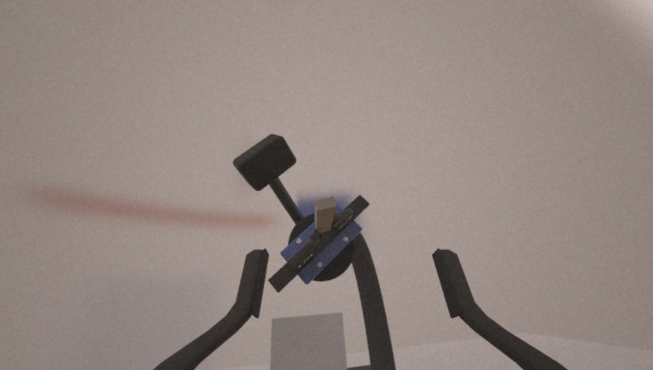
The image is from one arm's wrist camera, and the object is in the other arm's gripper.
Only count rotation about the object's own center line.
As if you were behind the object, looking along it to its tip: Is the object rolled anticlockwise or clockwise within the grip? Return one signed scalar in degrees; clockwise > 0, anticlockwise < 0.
-28
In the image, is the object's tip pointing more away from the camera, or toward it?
Toward
